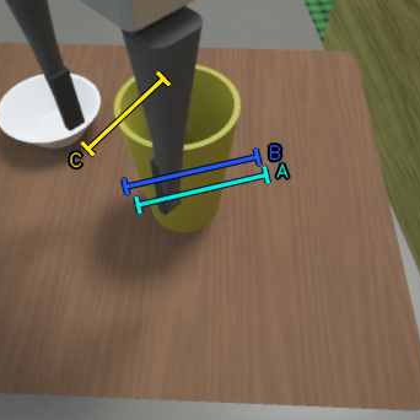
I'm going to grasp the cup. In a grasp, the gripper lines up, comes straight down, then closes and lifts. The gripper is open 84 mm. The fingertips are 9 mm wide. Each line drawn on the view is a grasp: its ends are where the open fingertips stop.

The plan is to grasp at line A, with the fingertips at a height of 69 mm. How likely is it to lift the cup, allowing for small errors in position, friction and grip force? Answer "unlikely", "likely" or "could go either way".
unlikely
